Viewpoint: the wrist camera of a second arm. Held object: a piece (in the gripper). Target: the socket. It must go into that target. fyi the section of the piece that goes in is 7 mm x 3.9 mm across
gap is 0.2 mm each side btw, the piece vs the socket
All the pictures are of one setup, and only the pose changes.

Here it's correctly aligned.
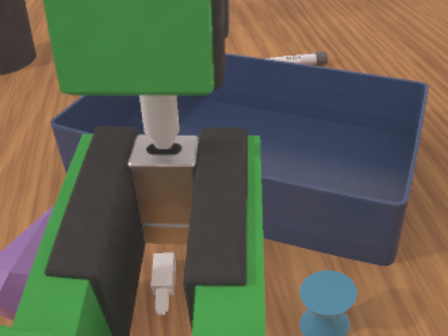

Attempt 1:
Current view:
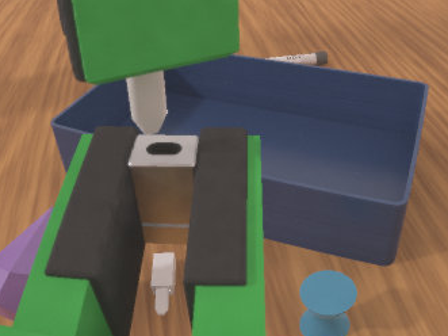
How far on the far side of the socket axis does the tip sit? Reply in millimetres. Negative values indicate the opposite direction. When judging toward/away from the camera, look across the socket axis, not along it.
0.5

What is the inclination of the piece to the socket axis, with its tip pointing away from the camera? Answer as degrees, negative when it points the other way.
0

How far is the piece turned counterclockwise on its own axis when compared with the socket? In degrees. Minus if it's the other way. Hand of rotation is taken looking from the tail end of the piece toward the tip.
25

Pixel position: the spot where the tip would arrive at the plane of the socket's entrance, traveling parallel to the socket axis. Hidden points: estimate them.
[153, 148]

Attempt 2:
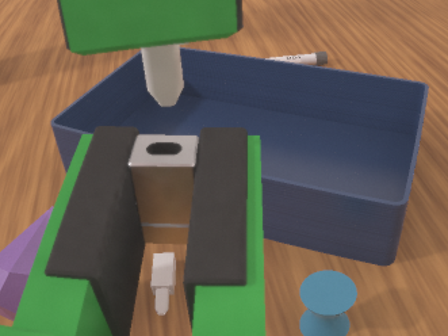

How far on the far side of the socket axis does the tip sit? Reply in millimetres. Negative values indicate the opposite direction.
2.3

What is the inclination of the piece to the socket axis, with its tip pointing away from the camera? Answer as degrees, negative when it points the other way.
5

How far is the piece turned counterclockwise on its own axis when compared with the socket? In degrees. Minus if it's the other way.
5

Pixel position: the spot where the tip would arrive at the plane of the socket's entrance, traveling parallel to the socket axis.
[171, 141]

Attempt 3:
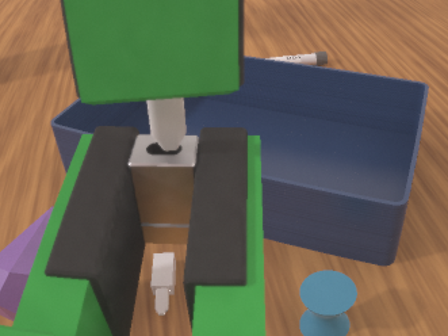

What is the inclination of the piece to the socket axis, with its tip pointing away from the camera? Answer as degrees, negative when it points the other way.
1

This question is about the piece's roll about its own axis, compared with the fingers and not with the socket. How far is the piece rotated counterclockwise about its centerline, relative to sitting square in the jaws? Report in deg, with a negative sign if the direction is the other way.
-4

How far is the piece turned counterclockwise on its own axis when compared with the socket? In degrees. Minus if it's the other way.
5

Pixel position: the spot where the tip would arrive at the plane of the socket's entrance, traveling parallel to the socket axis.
[170, 148]

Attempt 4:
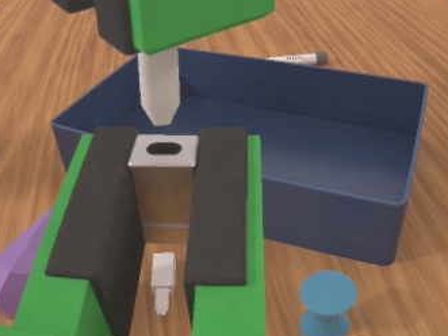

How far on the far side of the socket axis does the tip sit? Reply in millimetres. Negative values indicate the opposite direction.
-5.5

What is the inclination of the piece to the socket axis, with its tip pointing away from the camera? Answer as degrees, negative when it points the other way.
-15

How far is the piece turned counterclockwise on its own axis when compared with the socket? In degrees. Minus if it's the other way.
16

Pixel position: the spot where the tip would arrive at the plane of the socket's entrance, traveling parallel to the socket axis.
[167, 165]

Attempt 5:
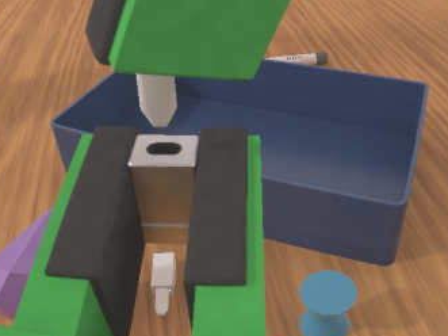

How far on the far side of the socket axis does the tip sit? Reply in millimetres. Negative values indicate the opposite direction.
-0.1

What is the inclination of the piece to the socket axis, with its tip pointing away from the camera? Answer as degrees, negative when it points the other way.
0

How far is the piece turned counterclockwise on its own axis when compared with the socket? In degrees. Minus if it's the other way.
0

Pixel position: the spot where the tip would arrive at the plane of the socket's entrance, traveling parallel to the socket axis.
[163, 149]

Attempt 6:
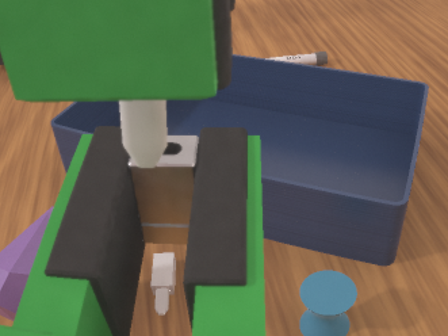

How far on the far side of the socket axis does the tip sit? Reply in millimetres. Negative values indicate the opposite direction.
-18.6

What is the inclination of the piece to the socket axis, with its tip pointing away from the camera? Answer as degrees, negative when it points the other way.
-5

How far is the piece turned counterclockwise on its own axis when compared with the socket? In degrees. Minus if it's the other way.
-1

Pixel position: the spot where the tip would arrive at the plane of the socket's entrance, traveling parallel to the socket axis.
[154, 214]

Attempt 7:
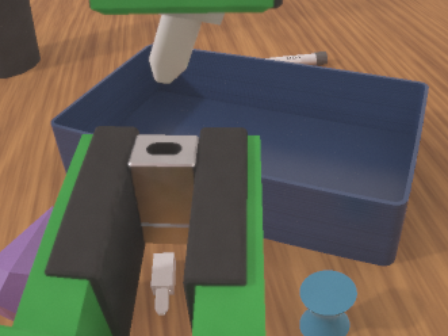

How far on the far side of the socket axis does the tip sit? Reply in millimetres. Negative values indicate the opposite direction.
-0.9

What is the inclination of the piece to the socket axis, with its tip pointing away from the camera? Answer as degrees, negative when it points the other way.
8

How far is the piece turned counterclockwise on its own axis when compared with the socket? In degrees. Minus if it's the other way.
15

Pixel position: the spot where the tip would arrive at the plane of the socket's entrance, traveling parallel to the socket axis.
[170, 150]
